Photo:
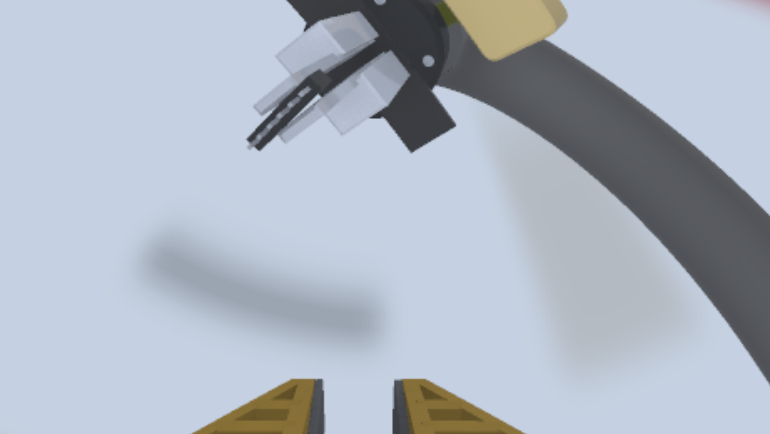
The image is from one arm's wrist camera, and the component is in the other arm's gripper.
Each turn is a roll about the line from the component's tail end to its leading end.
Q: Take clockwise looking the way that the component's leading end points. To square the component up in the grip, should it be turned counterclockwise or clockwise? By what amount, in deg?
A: 7° counterclockwise

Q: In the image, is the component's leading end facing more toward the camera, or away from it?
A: Toward
